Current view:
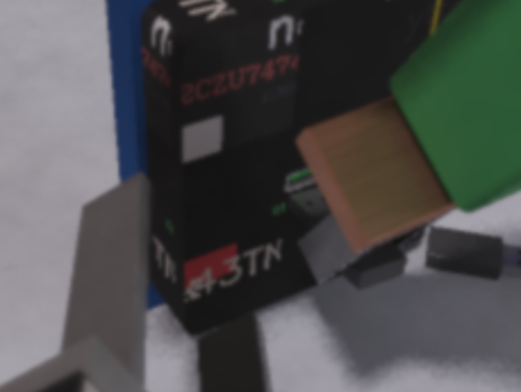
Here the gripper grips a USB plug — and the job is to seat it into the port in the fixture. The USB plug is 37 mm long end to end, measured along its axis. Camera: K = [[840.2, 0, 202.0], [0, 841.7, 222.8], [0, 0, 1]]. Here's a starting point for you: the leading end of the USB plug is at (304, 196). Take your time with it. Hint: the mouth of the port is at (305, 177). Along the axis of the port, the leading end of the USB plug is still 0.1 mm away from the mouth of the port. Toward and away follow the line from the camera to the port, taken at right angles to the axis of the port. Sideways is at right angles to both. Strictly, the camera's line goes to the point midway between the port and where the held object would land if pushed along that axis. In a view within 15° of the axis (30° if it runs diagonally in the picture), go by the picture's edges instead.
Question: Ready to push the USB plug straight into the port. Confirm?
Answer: Not yet. Twist the USB plug 5.4 degrees counterclockwise, as seen from its tail end. Shift the USB plug 4 mm up in the image and 6 mm closer to the camera. Then push it straight in.
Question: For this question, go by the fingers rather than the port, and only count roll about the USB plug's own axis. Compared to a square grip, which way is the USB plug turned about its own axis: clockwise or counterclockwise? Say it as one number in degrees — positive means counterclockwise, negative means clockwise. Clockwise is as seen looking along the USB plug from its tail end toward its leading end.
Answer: -7.5
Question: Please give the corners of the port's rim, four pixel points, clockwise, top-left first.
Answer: (288, 176), (324, 164), (322, 177), (287, 190)
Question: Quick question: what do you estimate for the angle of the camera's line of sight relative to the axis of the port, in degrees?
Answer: 51.5
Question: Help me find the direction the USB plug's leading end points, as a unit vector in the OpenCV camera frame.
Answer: [-0.49, -0.58, 0.66]
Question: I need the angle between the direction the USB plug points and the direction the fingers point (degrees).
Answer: 58.1
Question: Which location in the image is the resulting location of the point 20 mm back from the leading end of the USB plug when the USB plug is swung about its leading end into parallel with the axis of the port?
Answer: (344, 235)
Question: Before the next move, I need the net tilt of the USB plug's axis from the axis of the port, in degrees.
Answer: 0.0
